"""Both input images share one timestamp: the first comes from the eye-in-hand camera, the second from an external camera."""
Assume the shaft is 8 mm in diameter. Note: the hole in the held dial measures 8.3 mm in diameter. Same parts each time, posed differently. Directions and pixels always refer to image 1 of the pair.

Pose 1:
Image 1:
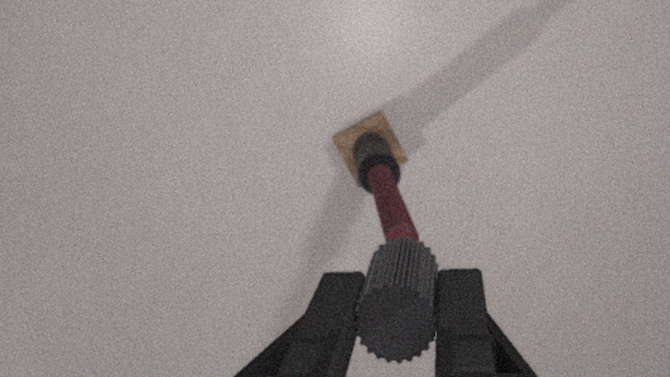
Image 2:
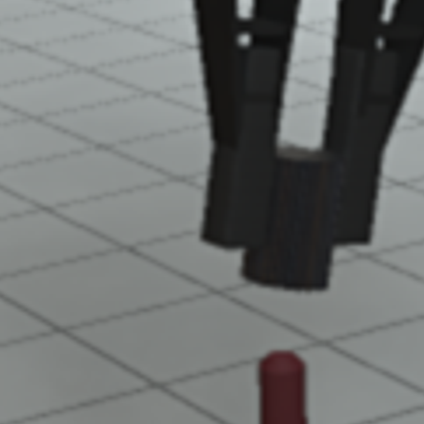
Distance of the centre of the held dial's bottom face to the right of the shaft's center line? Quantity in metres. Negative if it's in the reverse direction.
-0.0017

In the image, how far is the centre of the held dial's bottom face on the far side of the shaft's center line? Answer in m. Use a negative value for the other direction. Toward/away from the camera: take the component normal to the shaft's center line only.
+0.0003
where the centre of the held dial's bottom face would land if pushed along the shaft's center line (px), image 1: (396, 246)

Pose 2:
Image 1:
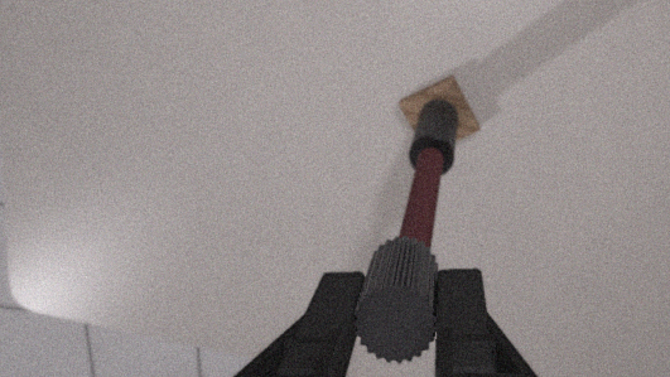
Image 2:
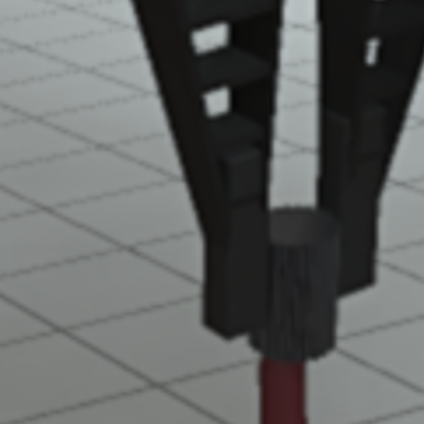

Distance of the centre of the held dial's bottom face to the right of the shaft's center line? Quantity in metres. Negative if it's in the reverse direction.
-0.0011

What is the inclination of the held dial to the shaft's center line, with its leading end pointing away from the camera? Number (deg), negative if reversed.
+10

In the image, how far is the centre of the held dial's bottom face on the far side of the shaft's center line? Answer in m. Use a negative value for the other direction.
-0.0016
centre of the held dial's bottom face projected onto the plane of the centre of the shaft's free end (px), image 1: (405, 261)

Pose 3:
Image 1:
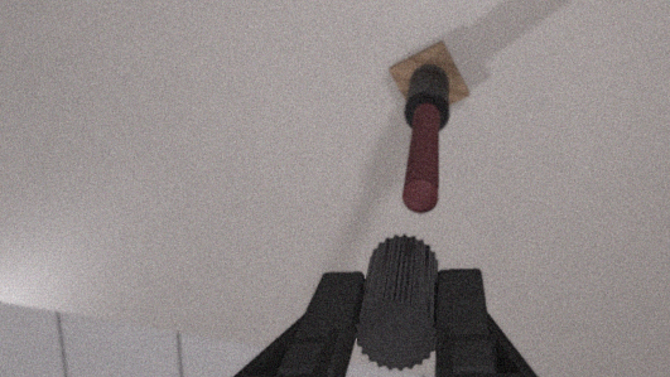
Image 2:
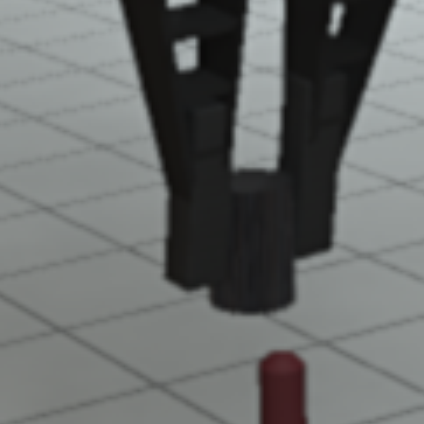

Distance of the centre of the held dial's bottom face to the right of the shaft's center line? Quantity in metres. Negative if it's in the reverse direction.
-0.0021

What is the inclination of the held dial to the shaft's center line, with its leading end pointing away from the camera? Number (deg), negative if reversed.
0

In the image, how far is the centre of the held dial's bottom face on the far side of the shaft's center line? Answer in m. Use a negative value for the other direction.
+0.0126
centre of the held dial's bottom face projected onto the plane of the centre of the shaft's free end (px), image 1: (405, 251)

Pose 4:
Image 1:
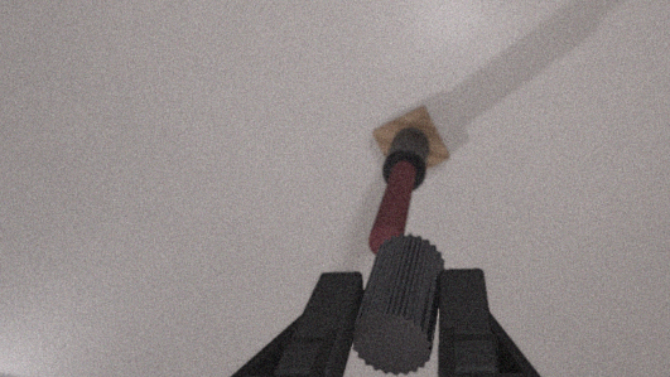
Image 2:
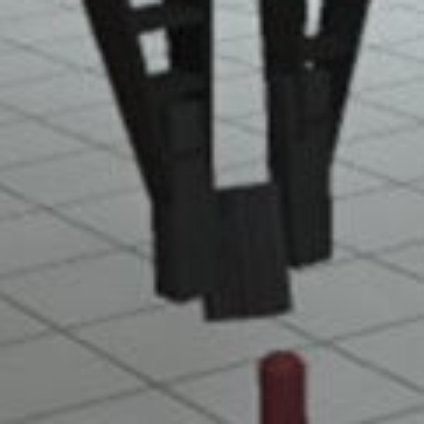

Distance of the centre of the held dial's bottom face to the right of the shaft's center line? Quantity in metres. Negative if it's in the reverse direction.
+0.0062

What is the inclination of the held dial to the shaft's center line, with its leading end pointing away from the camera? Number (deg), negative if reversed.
-16
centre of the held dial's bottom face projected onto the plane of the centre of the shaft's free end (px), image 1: (412, 246)

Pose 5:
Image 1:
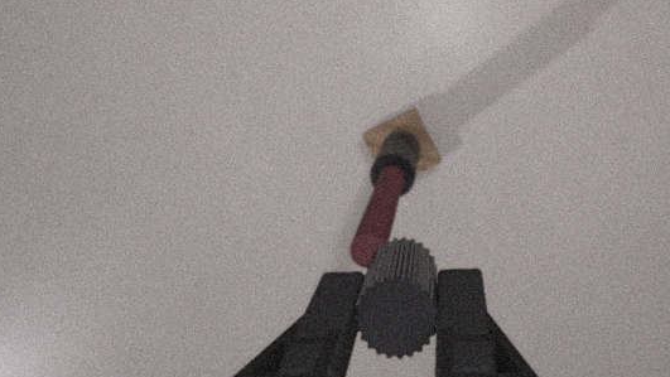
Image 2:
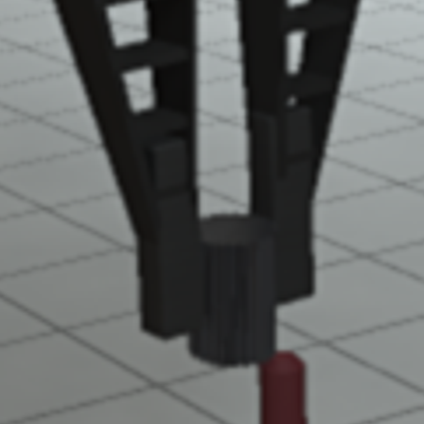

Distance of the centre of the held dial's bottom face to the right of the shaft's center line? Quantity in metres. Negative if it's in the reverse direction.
+0.0084

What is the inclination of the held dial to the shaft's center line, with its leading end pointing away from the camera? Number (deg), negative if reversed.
+4

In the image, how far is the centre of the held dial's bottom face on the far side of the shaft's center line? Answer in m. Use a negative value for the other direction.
+0.0006
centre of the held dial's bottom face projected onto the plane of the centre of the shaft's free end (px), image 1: (403, 266)

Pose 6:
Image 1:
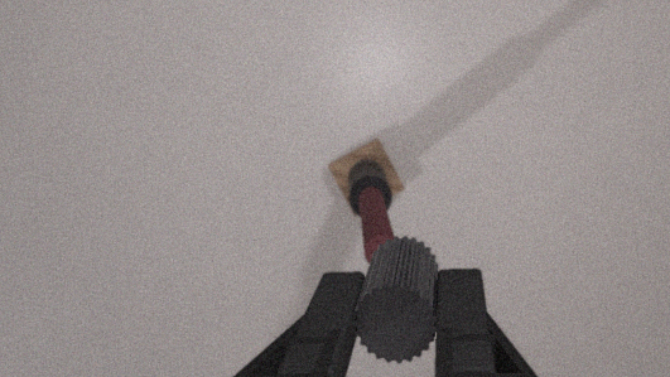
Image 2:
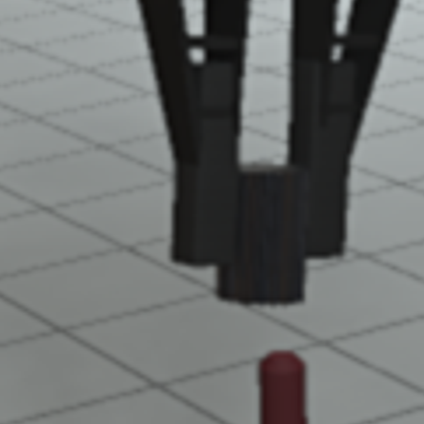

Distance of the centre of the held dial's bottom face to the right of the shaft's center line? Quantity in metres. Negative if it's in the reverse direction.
+0.0040

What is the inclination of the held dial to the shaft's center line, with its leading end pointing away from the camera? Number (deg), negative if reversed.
-4
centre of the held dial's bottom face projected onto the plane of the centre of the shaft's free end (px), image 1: (399, 253)
